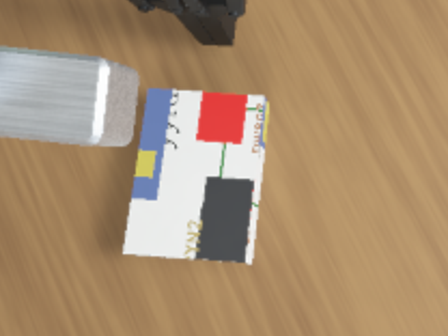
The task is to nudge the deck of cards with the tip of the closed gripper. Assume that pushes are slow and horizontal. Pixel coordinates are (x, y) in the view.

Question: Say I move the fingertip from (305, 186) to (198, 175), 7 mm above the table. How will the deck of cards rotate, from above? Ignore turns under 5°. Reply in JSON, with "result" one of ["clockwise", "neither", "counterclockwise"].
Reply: {"result": "neither"}
